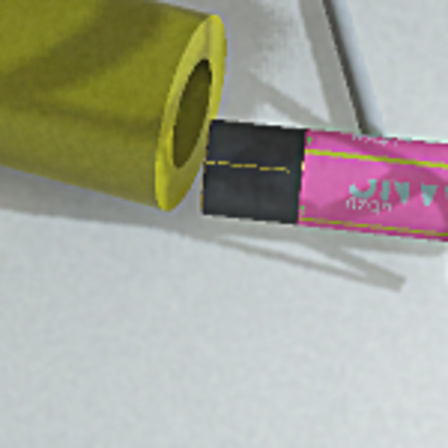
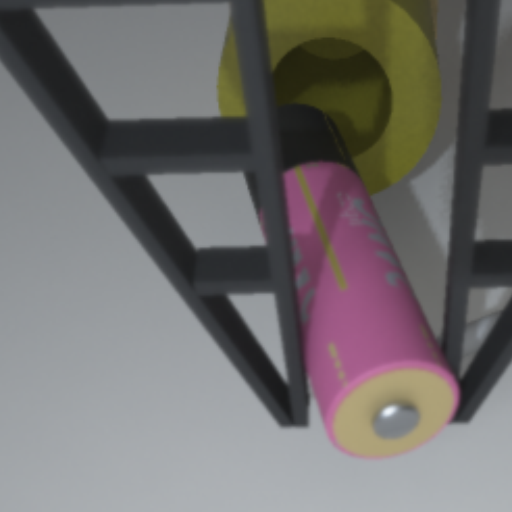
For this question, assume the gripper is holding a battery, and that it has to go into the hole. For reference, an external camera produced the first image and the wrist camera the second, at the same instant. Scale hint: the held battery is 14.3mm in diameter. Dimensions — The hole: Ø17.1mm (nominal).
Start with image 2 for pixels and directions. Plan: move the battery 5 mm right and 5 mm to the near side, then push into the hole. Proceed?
No. Tilt the battery's tail end 15° left, pivoting on its tip. Then make that move, and push it straight in.
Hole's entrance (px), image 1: (191, 113)
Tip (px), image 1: (204, 166)
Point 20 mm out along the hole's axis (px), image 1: (320, 146)
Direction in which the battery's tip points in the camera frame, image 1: [-0.98, -0.10, 0.17]
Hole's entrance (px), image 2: (329, 103)
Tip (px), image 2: (291, 152)
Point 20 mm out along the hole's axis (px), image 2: (327, 185)
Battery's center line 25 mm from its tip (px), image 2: (335, 265)
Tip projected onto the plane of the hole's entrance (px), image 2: (292, 137)
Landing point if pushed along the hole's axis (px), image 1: (178, 159)
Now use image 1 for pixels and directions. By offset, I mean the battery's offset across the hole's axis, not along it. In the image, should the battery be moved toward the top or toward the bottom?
Top
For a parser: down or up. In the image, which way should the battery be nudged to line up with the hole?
up
